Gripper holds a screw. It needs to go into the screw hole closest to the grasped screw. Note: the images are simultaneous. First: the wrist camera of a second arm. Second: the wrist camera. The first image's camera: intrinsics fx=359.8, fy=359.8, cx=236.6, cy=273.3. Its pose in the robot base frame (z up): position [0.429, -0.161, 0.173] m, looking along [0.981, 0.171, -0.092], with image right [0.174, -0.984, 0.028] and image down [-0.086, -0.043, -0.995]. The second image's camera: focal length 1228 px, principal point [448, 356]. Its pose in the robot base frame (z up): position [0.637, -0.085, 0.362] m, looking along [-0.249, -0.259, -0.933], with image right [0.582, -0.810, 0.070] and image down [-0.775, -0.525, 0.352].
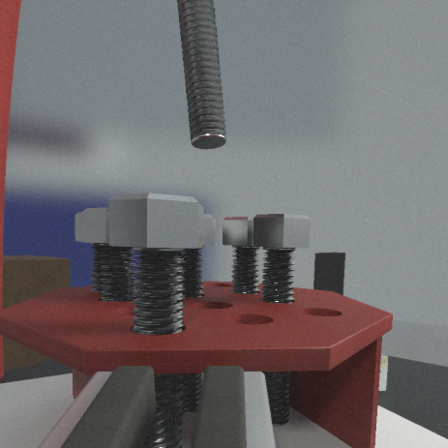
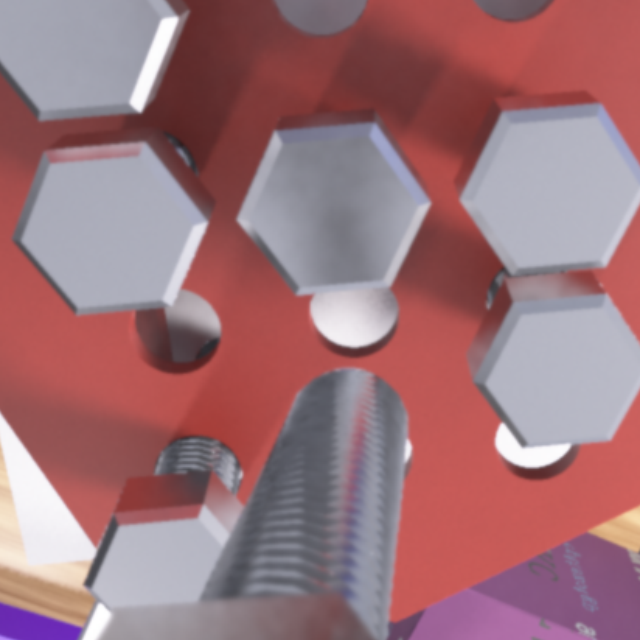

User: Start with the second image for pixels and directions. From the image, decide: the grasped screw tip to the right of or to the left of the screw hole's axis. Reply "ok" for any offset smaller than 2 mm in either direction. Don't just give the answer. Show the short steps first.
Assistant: Tip at [349, 424], screw hole at [354, 315]
Gap along the axis ≈ 68.3 mm
Pushed straight in, it lands at [351, 273]
Its miss has a component of 3.4 px left
Scale that way ≈ 5.45 px/mm
Offset = 3.4 / 5.45 = 0.6 mm
So: ok

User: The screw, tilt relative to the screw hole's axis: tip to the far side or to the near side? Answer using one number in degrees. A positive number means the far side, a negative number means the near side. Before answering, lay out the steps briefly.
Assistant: If it were straight, the screw would be seen about 24° from end-on
It's seen about 17° from end-on
Its tail end leans 24 - 17 = 7° to the near side, so its tip points to the far side
So: 7

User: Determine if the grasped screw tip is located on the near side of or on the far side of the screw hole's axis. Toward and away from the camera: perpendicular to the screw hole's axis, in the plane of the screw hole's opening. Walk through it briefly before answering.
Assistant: The second image: tip at [349, 424], screw hole at [354, 315]
The first image: tip at [209, 143], screw hole at [213, 305]
Let g be the gap along the axis, d the offset away from the second image's camera, and s the offset to the right in the second image
s ≈ -0.6 mm
In the second image it looks 14.2 mm out along the axis: 0.32 g + 0.95 d = 14.2
In the first image it looks 68.5 mm out along the axis: 0.98 g - 0.17 d + 0.06 s = 68.5
Solving: g = 68.5 mm, d = -8.1 mm
So: near side

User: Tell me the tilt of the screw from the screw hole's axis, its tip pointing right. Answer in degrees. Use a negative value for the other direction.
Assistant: 4
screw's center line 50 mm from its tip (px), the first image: [198, 26]
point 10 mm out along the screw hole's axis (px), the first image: [214, 281]
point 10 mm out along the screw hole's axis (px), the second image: [354, 333]
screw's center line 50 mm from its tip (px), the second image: [306, 576]
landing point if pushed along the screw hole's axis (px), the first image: [205, 301]
